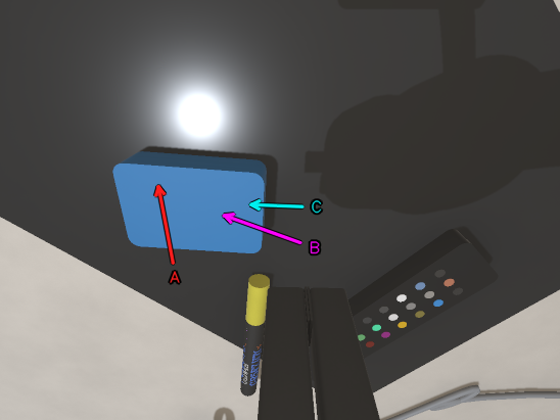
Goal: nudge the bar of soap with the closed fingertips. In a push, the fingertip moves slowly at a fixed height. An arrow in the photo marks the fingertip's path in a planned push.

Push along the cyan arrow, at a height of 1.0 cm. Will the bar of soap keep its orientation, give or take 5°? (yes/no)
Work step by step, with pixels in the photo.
The push goes from (302, 206) to (251, 204).
In the photo, it goes mostly left.
The center of mass is at (197, 203).
The push's line passes through the center of mass.
Pushing left, through the center of mass, slides it with almost no turn.
Answer: yes
